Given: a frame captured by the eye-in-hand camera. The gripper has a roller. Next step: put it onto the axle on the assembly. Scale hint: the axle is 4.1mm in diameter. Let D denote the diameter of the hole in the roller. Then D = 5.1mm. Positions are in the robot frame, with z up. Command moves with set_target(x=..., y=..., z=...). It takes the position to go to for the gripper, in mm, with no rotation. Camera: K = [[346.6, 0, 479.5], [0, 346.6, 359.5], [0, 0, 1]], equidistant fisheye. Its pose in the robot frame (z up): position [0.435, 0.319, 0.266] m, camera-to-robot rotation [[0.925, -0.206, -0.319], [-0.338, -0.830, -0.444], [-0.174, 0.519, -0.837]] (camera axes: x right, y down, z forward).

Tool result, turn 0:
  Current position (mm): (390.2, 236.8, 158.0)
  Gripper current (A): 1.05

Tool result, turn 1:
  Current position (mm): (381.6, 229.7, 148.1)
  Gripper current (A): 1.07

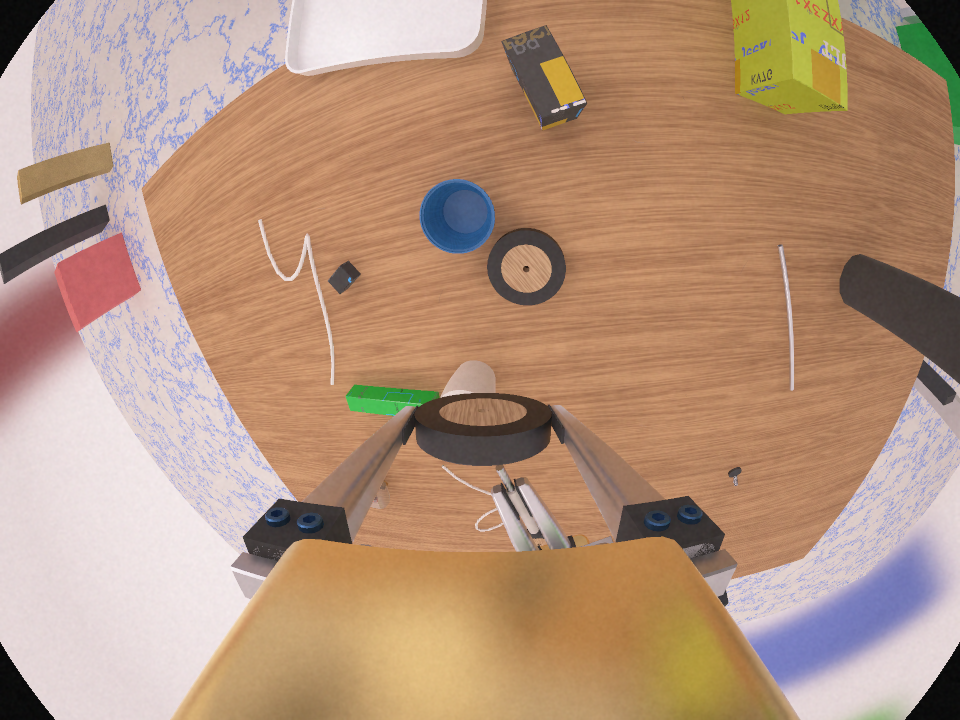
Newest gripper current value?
1.07 A
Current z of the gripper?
148.1 mm
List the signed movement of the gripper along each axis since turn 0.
(-8.6, -7.1, -9.9)
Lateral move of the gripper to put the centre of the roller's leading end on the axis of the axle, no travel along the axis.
set_target(x=382.4, y=229.5, z=150.0)
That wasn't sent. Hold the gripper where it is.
set_target(x=381.6, y=229.7, z=148.1)
